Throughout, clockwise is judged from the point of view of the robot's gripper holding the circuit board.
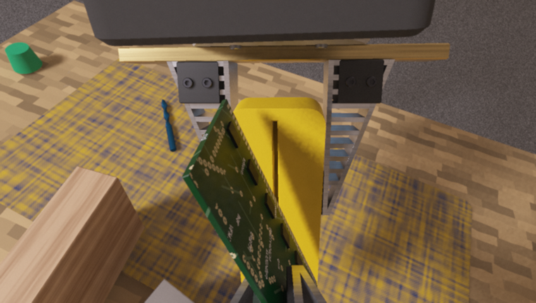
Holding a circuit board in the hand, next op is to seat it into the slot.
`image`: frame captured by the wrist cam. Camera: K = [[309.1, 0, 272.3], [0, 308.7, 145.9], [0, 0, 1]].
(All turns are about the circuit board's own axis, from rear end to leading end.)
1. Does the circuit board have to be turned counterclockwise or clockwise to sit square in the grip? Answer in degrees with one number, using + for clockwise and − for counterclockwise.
21
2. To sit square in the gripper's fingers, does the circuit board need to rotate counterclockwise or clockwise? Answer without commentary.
Clockwise
